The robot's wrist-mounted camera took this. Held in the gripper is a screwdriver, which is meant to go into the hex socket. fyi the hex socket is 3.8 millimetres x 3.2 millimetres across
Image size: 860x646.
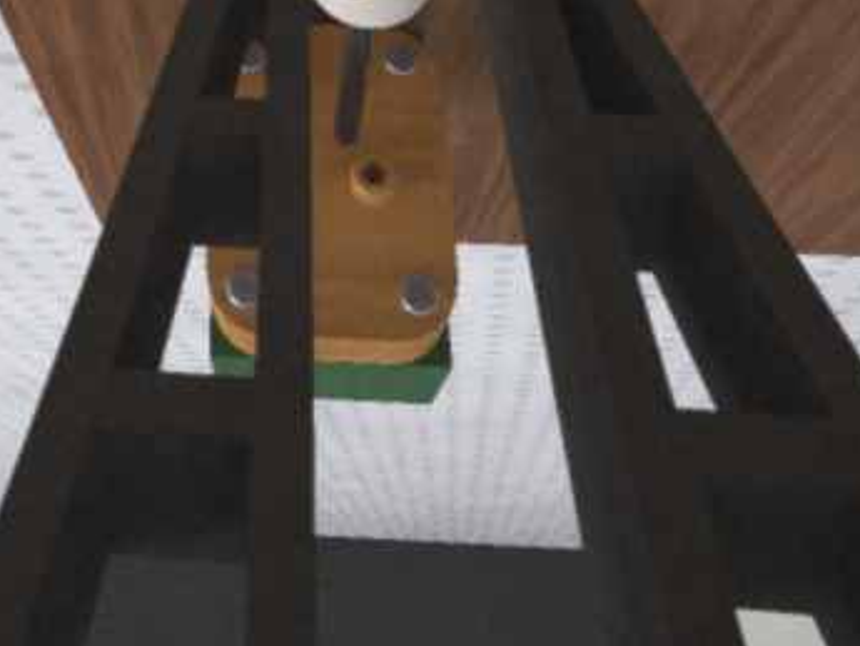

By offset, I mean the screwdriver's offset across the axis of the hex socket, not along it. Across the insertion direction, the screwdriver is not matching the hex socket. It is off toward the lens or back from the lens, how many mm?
Back from the lens, 3 mm.
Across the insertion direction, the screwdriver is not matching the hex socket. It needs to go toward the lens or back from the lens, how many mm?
Toward the lens, 3 mm.
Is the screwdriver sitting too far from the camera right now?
Yes
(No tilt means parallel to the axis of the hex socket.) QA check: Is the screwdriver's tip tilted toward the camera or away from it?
The tip is tilted 5° toward the camera.
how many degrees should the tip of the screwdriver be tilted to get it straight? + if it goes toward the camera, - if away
-5°
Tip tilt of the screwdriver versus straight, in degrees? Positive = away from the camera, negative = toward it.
-5°
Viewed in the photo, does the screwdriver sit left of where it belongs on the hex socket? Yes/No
Yes
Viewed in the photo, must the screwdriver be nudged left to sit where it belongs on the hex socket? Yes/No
No
